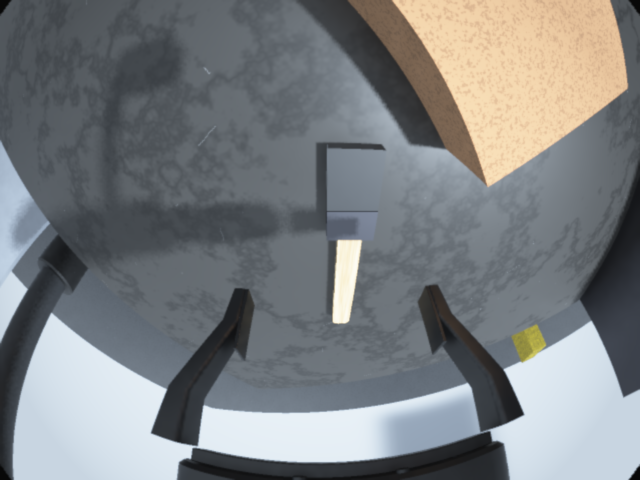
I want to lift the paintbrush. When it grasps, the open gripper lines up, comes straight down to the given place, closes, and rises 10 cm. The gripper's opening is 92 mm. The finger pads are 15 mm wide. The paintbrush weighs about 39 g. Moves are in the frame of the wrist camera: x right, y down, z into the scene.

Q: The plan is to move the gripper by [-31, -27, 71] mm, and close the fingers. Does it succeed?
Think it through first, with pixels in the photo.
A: Open fingertips: [239, 244] and [350, 243]
Their height above the table: 5 mm
Way in: a finger hits the paintbrush at [352, 255].
Answer: No

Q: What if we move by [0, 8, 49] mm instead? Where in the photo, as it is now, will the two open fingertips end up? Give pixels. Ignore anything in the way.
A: [270, 291] and [394, 289]

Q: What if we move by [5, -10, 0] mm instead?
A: [260, 279] and [429, 276]
